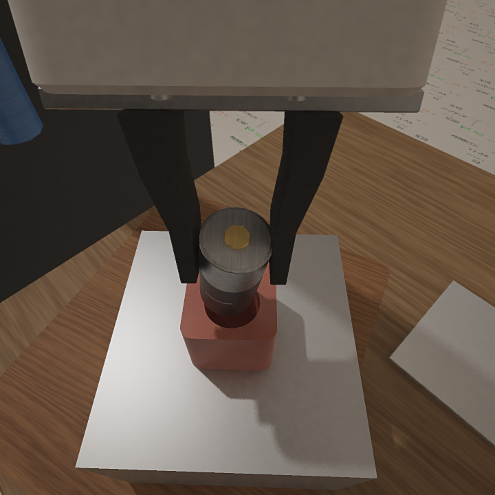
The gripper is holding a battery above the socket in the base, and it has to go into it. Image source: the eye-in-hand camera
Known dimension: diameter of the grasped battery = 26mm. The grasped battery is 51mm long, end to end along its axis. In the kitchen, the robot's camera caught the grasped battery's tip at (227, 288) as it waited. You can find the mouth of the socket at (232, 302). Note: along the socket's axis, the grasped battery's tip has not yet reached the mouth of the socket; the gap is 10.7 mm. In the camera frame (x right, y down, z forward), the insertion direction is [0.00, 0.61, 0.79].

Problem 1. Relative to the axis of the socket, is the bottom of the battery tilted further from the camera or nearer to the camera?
further
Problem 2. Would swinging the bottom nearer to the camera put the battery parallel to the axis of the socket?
yes
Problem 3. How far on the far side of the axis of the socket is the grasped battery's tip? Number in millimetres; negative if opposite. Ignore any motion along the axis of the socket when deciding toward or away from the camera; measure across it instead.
1.3
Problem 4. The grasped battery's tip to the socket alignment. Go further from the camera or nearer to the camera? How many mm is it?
nearer, 1.3 mm
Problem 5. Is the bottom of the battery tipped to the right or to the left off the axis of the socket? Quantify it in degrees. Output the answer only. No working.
left, 5 degrees
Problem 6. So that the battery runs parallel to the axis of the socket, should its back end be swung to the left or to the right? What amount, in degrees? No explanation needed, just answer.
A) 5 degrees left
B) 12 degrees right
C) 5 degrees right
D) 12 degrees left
A
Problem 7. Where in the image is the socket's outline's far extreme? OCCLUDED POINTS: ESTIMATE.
(230, 278)
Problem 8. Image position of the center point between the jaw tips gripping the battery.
(234, 266)
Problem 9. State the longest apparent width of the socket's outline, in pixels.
56 px
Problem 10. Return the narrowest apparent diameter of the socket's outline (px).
49 px
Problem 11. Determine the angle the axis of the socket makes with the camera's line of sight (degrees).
29 degrees
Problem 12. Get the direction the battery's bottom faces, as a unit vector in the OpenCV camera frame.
[-0.11, 0.45, 0.88]
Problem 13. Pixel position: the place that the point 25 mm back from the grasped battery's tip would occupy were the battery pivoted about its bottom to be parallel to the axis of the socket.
(225, 257)
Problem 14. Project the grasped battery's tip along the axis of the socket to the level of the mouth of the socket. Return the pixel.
(228, 300)
